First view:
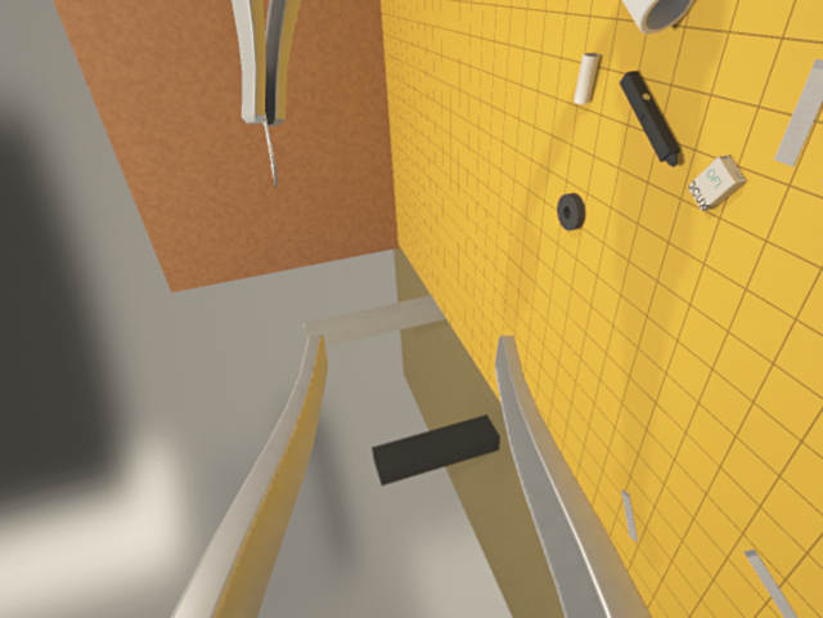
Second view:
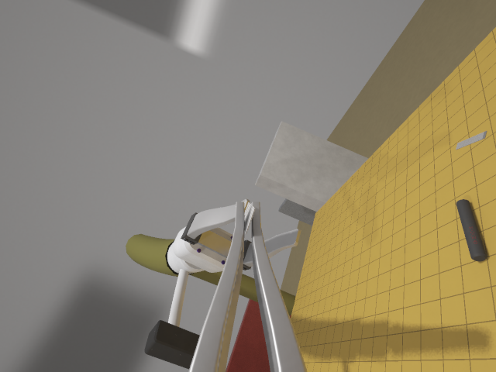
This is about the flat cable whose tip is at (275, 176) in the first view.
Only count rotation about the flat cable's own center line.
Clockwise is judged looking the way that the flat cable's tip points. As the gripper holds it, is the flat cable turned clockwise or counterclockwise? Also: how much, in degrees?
clockwise, 20 degrees
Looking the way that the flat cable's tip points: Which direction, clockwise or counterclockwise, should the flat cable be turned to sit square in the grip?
counterclockwise
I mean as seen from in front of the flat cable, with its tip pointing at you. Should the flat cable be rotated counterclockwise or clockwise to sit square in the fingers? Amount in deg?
clockwise, 20 degrees
